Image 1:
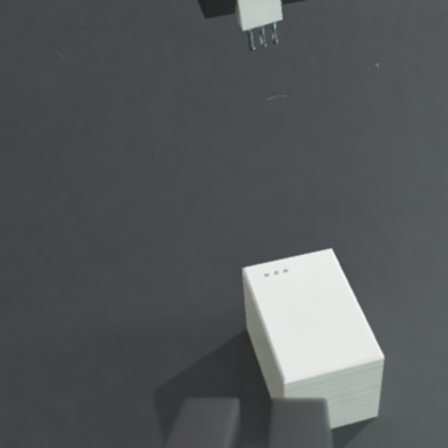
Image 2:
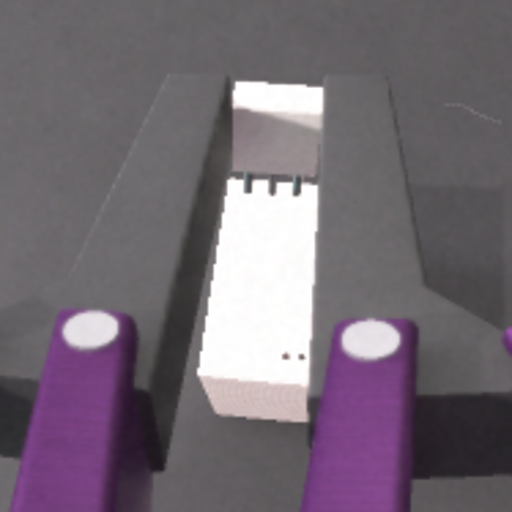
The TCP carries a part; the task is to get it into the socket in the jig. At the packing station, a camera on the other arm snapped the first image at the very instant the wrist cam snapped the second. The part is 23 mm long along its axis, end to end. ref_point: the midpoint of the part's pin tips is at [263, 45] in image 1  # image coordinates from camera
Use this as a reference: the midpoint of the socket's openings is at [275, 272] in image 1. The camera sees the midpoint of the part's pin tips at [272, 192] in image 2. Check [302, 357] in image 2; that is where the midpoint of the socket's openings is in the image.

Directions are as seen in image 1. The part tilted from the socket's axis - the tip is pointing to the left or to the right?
right

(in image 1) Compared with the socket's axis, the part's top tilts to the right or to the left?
left

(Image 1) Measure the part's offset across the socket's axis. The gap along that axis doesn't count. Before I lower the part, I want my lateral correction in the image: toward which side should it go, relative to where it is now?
The right.

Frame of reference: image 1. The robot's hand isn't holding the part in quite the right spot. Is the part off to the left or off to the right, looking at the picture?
It's off to the left.

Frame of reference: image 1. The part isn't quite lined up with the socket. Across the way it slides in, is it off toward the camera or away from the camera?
away

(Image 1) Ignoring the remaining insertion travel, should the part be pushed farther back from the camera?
No.

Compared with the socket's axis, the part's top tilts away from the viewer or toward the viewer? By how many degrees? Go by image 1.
5° toward

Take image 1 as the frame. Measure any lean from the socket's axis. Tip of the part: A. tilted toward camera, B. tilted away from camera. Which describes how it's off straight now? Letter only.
B
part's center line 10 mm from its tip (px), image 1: [259, 14]
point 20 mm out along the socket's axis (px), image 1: [274, 231]
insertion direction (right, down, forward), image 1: [-0.01, 0.69, 0.73]
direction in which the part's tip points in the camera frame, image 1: [0.06, 0.61, 0.79]
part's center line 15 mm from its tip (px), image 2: [276, 131]
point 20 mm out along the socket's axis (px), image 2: [298, 326]
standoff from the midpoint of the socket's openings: 87.0 mm
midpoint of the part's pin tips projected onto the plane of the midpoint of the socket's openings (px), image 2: [298, 377]
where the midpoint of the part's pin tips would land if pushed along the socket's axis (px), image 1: [272, 263]
